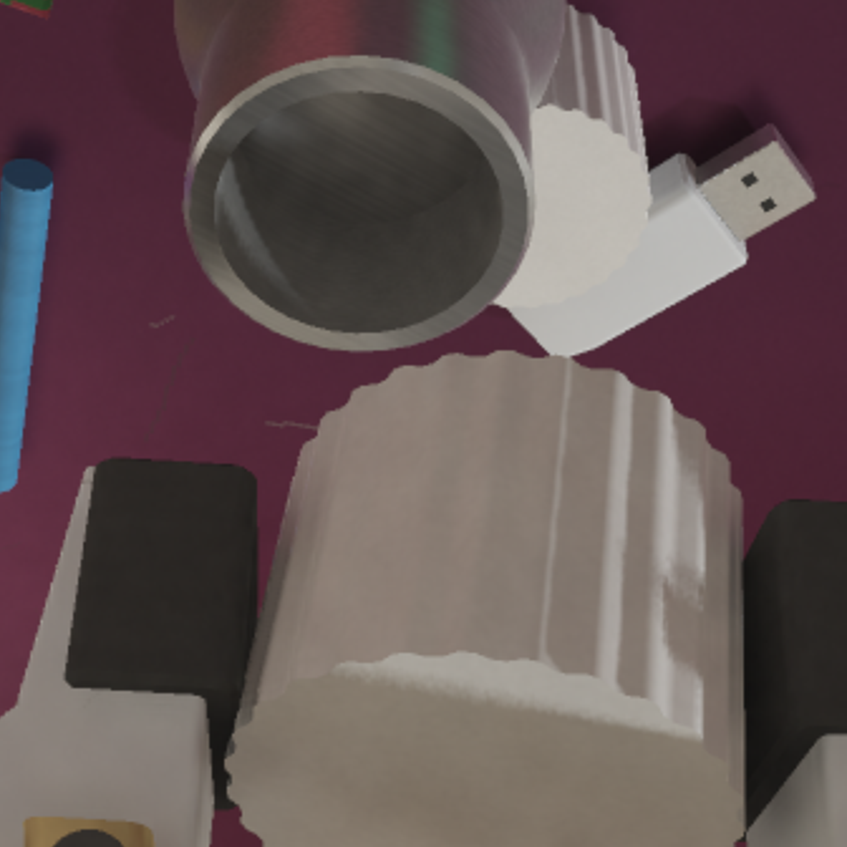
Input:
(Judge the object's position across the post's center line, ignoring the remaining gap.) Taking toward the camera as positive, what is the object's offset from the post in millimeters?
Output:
-13.3 mm
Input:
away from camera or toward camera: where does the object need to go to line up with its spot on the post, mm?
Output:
toward camera, 13.3 mm
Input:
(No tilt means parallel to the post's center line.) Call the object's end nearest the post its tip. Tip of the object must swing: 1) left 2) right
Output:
1
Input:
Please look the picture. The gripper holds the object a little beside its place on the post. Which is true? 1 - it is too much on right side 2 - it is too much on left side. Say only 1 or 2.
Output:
1
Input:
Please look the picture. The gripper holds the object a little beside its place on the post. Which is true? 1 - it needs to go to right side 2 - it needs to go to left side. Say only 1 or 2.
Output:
2
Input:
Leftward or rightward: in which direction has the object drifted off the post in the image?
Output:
Rightward
